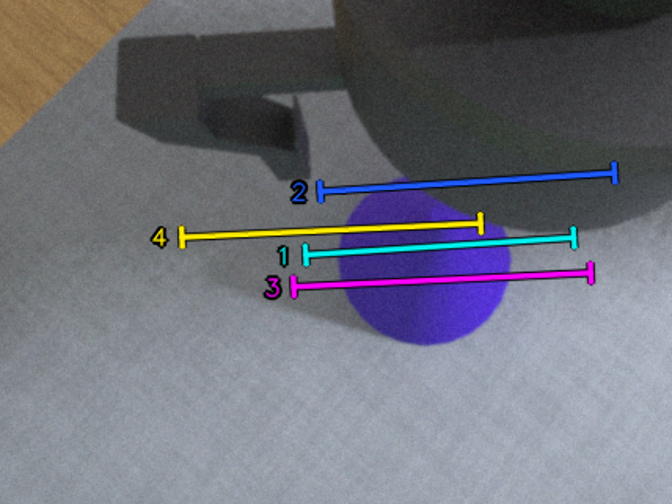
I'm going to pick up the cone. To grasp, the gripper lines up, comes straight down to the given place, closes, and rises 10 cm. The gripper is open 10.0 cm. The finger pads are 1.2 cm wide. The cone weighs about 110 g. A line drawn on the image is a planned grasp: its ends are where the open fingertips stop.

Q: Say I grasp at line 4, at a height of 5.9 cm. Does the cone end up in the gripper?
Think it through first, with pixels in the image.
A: Open fingertips: (182, 237) and (480, 223)
Way in: clear.
The fingers overlap it by 1.7 cm from their tips.
Width at the pads: 2.1 cm
Once gripped, the pads press on it about 25° from head-on.
Weight: about 110 g
Center of mass: (428, 248), 0.1 cm horizontally from the middle of where it's gripped
The pads can hold that.
Answer: Yes.
